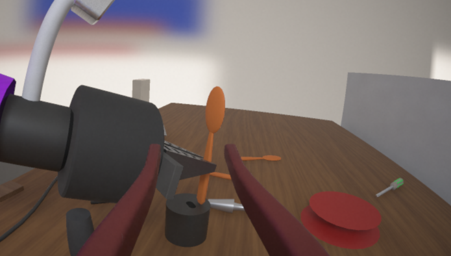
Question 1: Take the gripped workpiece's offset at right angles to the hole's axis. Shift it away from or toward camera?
Toward
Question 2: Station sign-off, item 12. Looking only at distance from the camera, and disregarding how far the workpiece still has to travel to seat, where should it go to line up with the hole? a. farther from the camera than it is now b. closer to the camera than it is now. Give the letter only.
b
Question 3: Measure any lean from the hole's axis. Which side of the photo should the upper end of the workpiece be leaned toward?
The left.
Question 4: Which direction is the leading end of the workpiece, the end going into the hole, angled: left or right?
left
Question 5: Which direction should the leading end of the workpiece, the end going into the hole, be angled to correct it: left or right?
right
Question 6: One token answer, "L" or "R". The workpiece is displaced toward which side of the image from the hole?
R
